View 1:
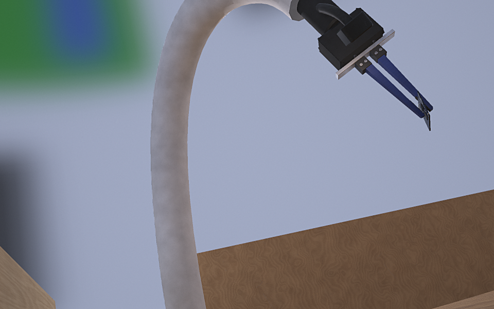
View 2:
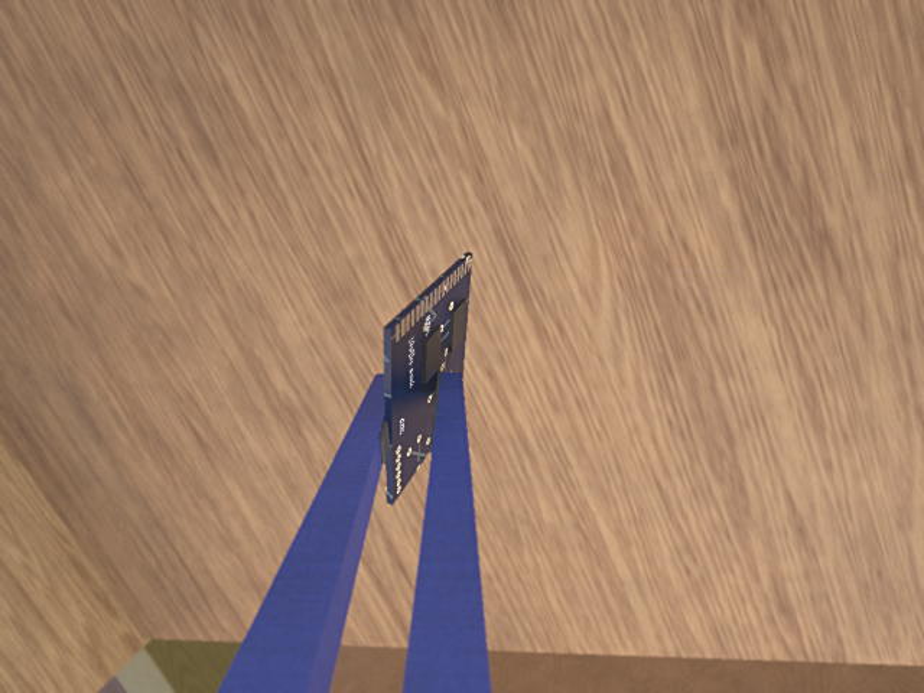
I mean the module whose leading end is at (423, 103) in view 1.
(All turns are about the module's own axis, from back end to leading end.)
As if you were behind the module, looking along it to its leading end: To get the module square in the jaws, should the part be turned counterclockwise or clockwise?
Clockwise
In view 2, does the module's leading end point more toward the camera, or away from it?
Toward
